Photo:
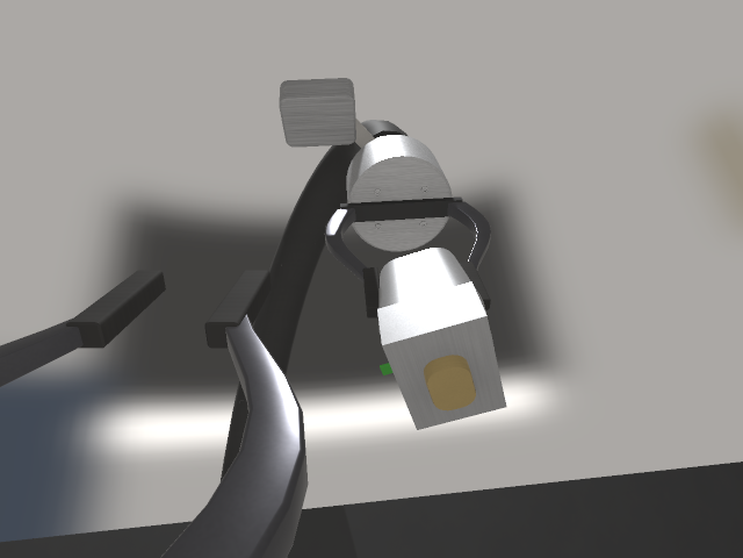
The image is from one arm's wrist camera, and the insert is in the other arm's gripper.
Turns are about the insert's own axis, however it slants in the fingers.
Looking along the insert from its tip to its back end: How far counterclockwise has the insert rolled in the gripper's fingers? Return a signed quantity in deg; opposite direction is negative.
16
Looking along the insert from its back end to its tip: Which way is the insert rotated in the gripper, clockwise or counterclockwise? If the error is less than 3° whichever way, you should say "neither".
Clockwise
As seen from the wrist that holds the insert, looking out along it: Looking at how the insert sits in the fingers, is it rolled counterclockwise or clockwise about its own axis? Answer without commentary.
Clockwise
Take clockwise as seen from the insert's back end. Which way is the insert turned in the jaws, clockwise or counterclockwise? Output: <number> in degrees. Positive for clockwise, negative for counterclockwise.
16
